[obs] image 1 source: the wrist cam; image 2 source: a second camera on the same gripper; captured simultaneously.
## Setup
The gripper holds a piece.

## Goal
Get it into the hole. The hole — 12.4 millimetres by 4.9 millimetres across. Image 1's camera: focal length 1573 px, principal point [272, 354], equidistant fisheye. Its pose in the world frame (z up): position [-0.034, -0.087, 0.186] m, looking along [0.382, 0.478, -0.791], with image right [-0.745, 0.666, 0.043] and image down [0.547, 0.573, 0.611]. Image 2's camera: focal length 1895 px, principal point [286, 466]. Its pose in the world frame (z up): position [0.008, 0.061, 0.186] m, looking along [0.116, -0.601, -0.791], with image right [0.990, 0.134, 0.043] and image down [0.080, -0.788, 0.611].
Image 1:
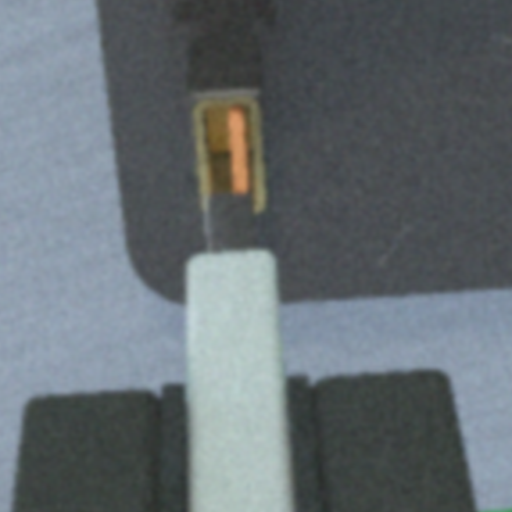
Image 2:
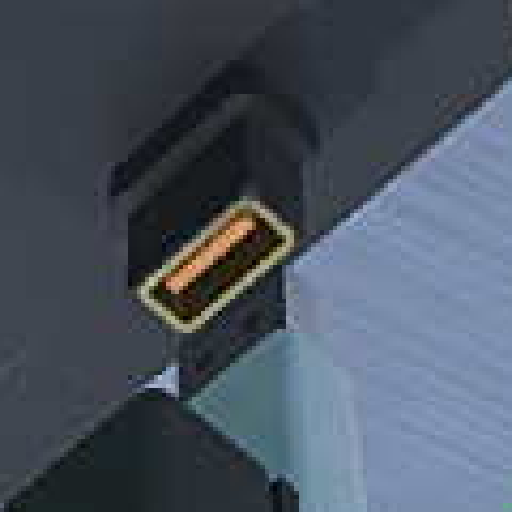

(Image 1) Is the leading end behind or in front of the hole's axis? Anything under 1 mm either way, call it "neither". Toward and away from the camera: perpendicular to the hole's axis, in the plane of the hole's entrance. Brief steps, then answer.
Image 1: leading end at [233, 243], hole at [230, 157]
Image 2: leading end at [246, 318], hole at [216, 266]
Let g be the gap along the axis, d the offset away from image 1's camera, and s the offset to the right in image 1
s ≈ 0.0 mm
In image 1 it looks 8.5 mm out along the axis: 0.51 g + 0.86 d = 8.5
In image 2 it looks 4.3 mm out along the axis: 0.52 g - 0.57 d - 0.64 s = 4.3
Solving: g = 11.6 mm, d = 3.0 mm
=> behind
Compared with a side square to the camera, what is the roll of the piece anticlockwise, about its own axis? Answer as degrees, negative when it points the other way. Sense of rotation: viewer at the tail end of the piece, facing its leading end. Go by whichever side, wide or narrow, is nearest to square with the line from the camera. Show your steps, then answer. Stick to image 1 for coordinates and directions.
Across its leading end, its midline runs from [210, 245] to [256, 241]
Square to the camera, that would run from [210, 244] to [256, 242]
So it's rolled about 2° anticlockwise
=> +2
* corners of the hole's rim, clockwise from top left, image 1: [201, 106], [250, 103], [257, 206], [210, 209]
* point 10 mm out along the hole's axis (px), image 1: [232, 209]
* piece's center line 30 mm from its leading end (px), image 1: [241, 443]
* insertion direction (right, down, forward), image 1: [-0.04, -0.61, 0.79]
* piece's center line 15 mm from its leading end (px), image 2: [251, 428]
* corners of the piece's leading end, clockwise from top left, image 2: [174, 346], [280, 257], [319, 291], [213, 378]
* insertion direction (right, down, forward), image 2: [-0.04, -0.61, 0.79]
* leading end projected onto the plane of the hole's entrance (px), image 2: [242, 245]
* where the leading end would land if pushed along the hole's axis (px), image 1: [230, 182]
